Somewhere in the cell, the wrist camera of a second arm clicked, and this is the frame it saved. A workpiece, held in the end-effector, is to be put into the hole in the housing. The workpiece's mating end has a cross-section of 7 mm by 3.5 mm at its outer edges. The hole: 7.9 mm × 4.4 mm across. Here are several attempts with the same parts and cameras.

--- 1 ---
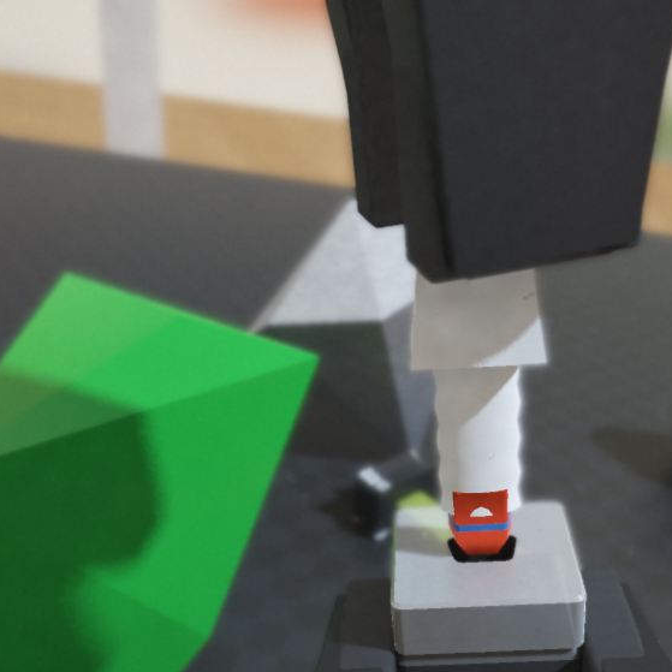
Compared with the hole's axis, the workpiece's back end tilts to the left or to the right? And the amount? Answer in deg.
0°
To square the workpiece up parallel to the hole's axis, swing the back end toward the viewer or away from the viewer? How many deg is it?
0°
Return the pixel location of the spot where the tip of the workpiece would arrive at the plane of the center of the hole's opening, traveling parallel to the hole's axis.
(481, 548)
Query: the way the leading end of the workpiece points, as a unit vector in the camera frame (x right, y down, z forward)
[0.06, 0.89, 0.45]

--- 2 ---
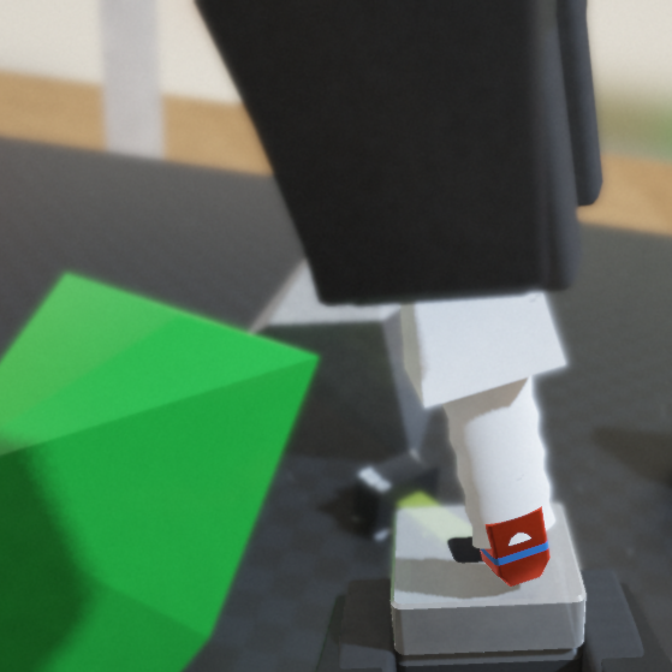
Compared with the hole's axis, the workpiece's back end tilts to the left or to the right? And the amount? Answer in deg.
9° left
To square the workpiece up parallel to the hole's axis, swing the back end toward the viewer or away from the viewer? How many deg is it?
2° away
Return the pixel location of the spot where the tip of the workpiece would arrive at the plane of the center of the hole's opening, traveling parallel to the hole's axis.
(522, 588)
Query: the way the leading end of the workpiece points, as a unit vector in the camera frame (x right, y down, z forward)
[0.20, 0.87, 0.45]

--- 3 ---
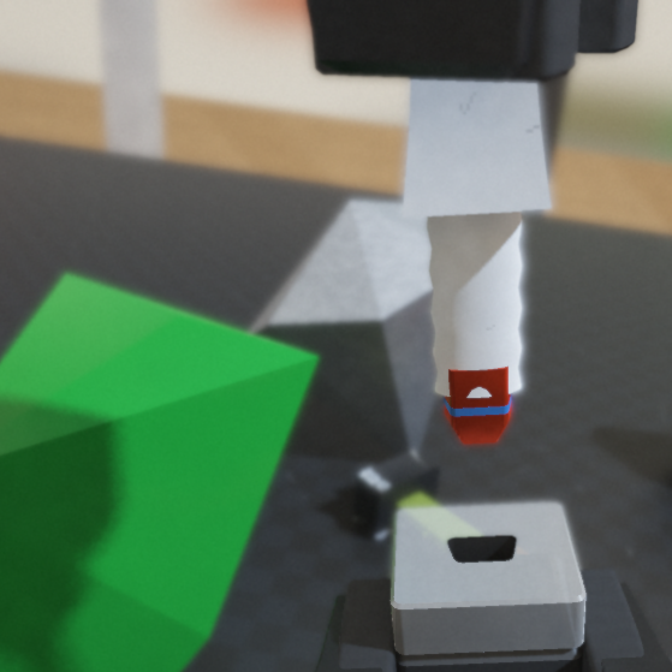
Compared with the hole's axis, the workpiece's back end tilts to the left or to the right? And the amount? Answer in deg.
0°
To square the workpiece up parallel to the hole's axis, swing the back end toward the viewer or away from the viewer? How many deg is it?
0°
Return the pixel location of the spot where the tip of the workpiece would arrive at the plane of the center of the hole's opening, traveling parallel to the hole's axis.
(481, 549)
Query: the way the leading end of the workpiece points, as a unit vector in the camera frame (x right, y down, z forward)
[0.05, 0.89, 0.45]

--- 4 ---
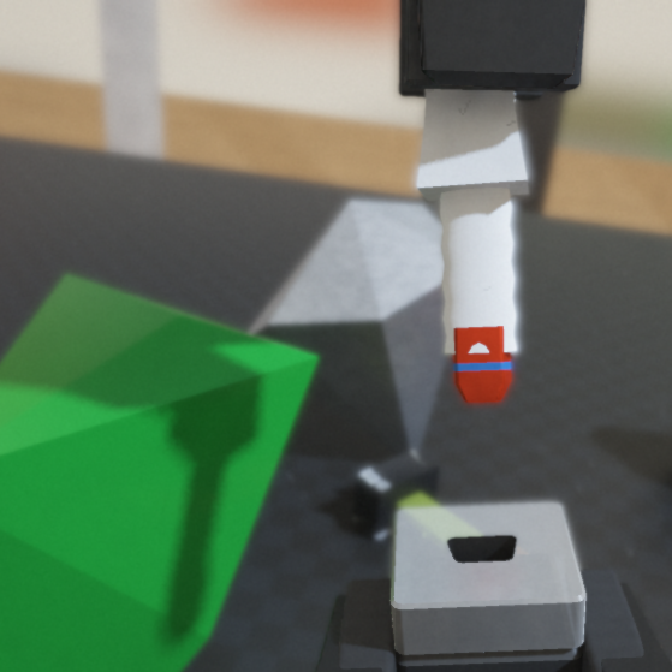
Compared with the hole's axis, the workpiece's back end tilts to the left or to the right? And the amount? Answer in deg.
1° left
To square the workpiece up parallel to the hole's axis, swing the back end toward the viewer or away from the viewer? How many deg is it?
27° toward
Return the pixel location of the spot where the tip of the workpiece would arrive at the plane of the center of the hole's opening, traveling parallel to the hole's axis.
(483, 488)
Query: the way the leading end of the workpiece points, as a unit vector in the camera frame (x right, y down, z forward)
[0.03, 1.00, -0.01]

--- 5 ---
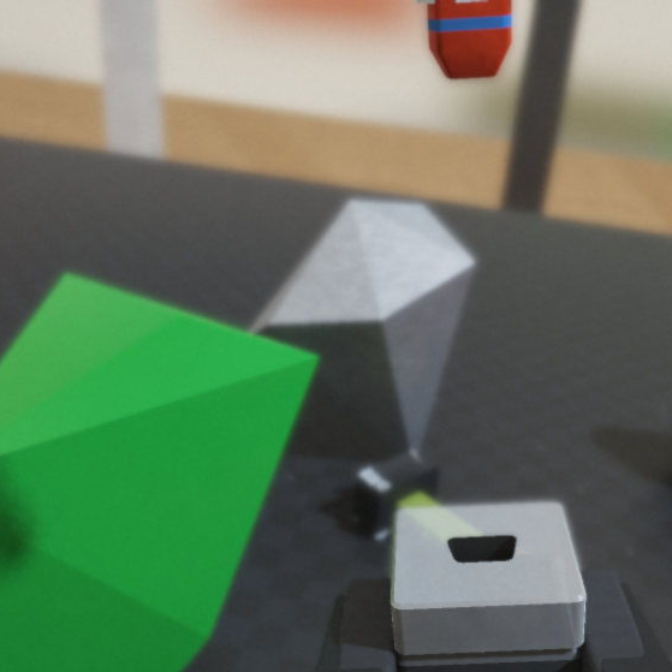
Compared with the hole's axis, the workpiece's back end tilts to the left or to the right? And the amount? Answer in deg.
0°
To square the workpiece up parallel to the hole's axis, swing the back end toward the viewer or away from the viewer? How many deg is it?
0°
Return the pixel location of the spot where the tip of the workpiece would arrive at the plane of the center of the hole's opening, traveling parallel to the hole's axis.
(482, 548)
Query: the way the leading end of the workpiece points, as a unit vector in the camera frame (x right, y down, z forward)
[0.05, 0.89, 0.45]

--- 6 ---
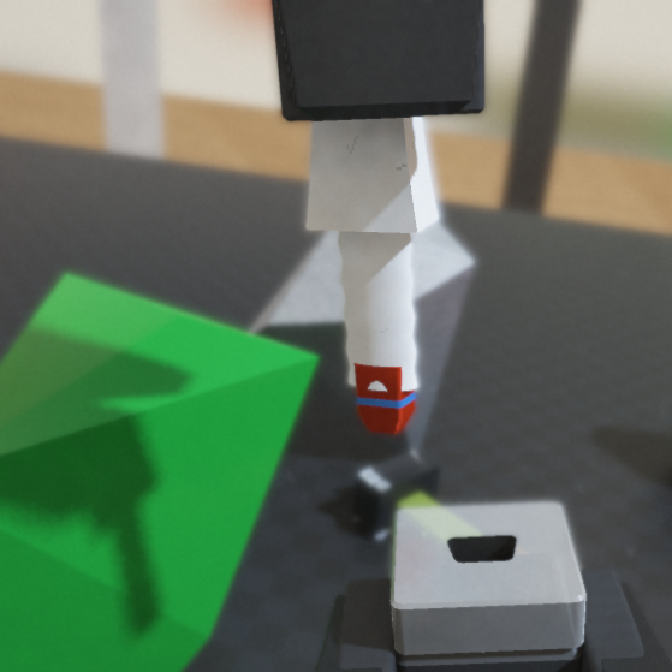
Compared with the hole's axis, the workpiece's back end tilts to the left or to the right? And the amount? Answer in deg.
1° right
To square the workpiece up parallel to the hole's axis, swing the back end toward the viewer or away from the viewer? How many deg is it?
6° toward
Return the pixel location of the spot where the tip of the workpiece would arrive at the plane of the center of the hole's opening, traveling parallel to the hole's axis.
(390, 487)
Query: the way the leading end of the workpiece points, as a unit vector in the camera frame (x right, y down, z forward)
[0.04, 0.94, 0.35]

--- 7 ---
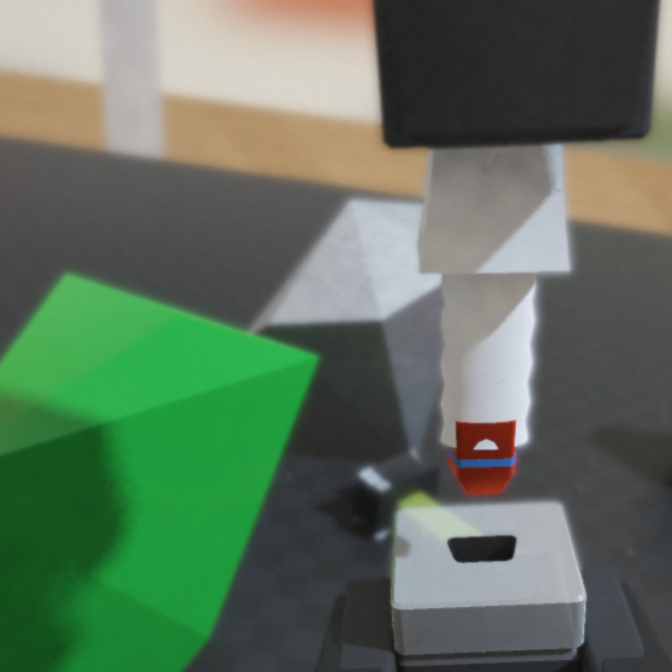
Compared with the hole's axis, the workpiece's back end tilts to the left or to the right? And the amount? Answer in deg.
2° right
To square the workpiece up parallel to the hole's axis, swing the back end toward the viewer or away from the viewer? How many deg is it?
0°
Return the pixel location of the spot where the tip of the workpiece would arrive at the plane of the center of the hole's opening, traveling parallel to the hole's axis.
(484, 565)
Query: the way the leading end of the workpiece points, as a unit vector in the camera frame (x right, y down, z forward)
[0.01, 0.89, 0.45]

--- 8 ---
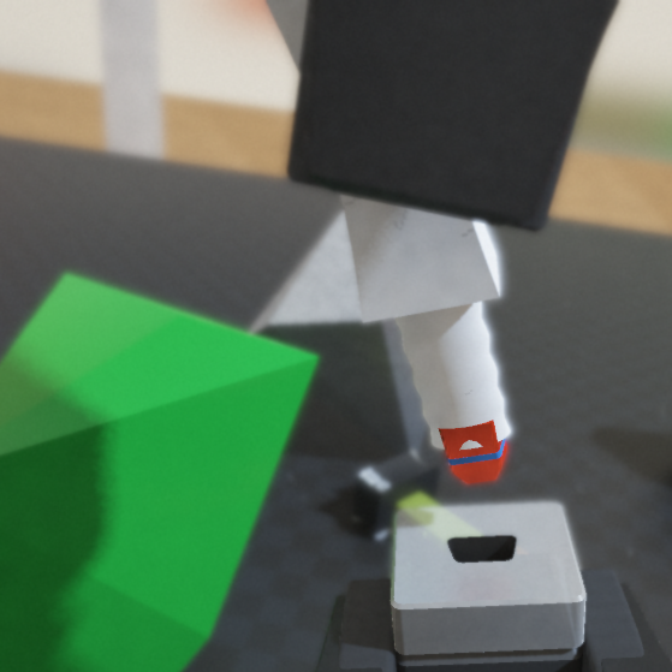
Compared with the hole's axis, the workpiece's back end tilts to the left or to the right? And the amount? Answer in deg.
10° left
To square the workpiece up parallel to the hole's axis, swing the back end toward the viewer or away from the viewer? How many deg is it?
9° away
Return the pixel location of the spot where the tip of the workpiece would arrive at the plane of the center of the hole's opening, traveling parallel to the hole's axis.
(482, 527)
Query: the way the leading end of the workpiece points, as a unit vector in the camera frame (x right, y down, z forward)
[0.23, 0.79, 0.57]
